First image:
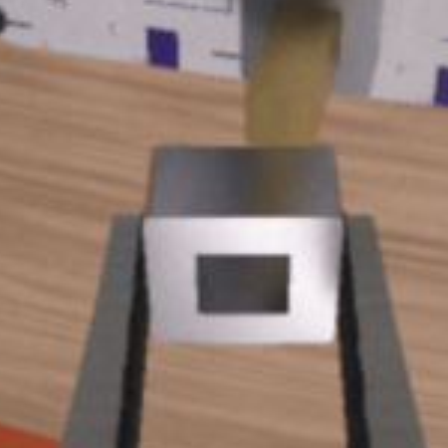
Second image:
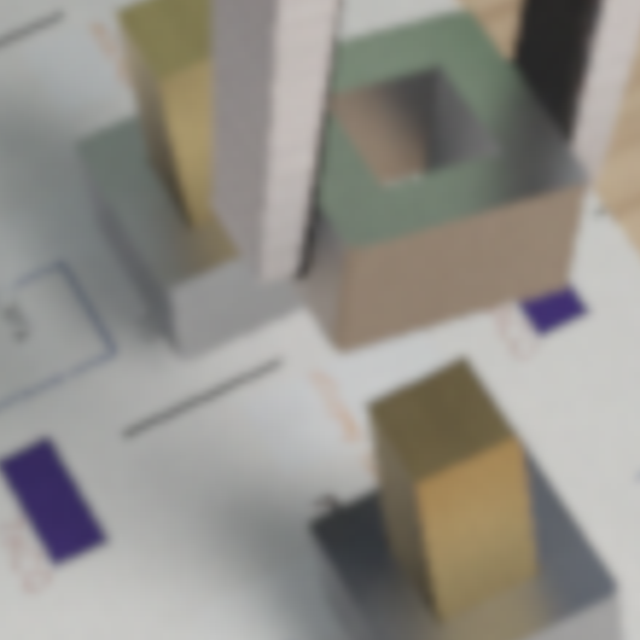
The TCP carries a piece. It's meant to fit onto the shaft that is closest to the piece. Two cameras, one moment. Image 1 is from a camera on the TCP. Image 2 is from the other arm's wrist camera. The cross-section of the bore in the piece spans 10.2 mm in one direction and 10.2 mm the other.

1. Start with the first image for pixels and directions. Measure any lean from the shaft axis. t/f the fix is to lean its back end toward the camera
false

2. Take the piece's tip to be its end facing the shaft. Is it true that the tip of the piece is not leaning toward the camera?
Yes

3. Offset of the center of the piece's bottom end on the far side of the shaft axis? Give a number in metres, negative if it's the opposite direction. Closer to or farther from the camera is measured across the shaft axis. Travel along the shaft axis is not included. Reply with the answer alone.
-0.004

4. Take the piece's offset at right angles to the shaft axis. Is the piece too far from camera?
No

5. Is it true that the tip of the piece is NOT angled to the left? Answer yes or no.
no

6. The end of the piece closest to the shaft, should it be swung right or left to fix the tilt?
It should be swung right.
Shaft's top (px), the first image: (279, 122)
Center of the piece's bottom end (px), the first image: (243, 210)
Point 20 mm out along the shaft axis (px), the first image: (245, 226)
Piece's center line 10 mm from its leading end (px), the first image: (243, 273)
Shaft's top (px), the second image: (441, 418)
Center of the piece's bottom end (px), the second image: (396, 232)
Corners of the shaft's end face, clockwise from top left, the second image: (363, 402), (466, 353), (520, 435), (416, 485)
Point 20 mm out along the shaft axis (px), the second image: (418, 272)
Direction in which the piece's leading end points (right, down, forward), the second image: [-0.16, 0.65, 0.74]
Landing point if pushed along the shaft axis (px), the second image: (421, 387)
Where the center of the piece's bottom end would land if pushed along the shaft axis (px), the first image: (279, 101)
